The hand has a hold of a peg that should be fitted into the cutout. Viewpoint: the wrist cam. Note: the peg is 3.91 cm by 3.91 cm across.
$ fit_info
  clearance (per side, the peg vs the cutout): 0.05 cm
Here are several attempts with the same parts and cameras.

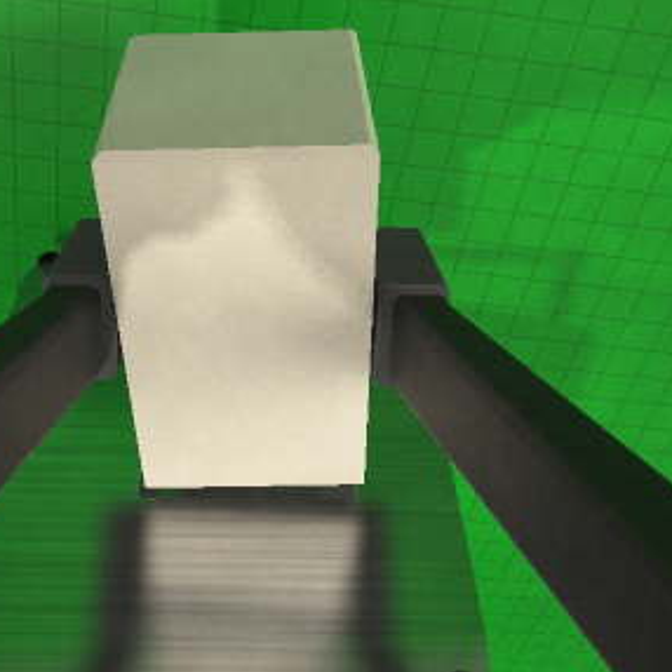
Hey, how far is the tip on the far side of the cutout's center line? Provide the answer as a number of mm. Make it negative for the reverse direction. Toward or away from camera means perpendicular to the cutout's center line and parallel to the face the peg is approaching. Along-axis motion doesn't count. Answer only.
-2
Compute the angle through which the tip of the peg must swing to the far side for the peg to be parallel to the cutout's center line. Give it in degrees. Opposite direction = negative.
-0.1
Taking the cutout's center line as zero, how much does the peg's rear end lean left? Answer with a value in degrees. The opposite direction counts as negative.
2.6
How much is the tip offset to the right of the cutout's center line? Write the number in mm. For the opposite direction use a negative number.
1

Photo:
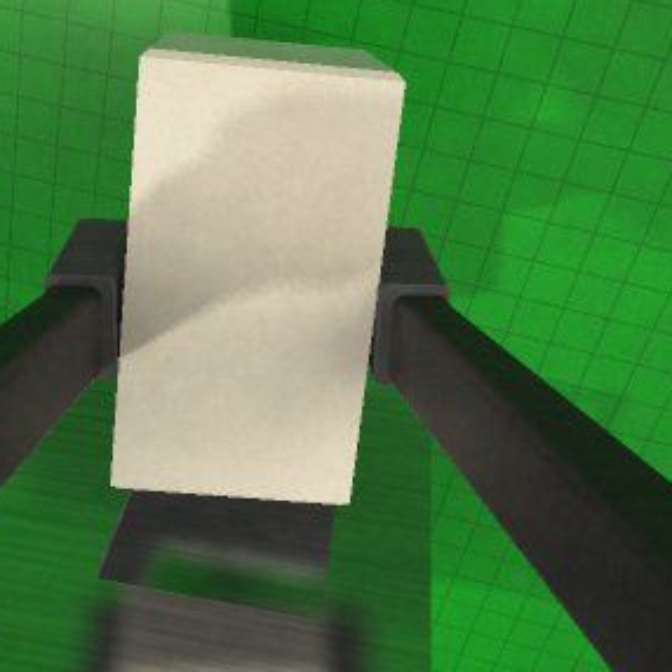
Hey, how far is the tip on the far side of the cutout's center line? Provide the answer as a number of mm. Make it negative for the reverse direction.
0
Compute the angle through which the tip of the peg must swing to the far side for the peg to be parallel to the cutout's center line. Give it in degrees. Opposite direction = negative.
13.7
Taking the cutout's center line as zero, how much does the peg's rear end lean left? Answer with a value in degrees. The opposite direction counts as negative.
-2.4
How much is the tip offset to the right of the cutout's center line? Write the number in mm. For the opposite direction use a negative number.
0

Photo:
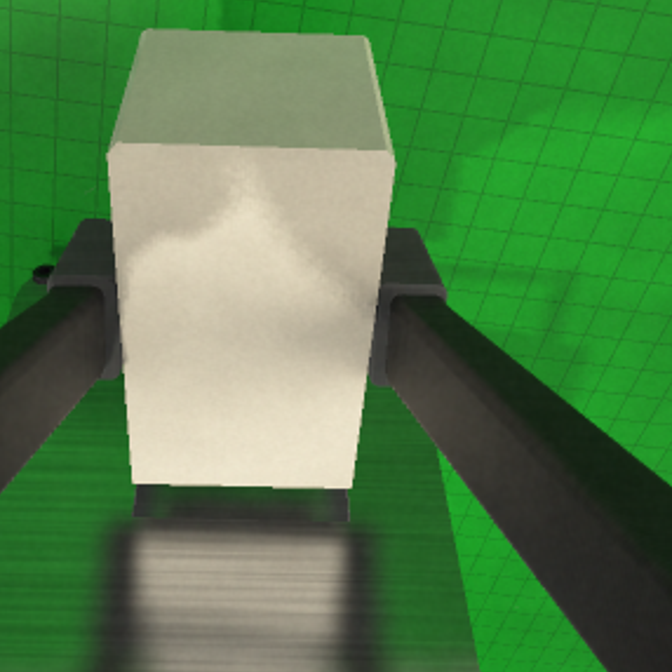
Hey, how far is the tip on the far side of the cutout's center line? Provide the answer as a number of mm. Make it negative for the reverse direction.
0
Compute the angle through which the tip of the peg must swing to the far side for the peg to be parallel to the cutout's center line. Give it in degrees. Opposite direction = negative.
0.0
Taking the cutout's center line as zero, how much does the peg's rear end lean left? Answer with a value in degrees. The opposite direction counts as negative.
0.0
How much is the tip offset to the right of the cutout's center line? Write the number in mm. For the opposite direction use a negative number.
0
